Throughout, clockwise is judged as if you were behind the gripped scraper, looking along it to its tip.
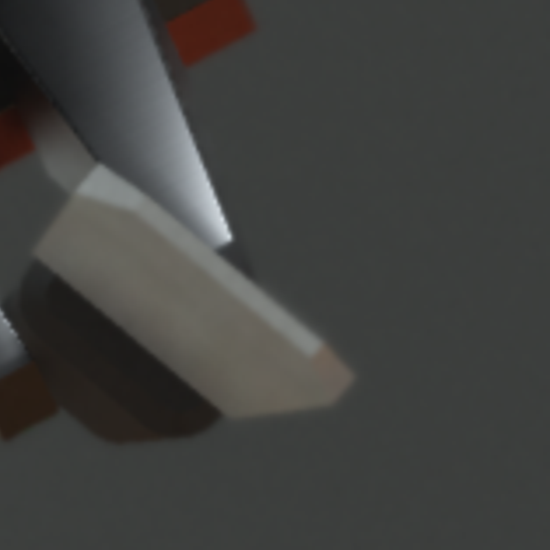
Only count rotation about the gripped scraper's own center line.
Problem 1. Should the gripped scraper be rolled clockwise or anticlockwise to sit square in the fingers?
Anticlockwise

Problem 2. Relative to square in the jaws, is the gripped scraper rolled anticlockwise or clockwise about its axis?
Clockwise
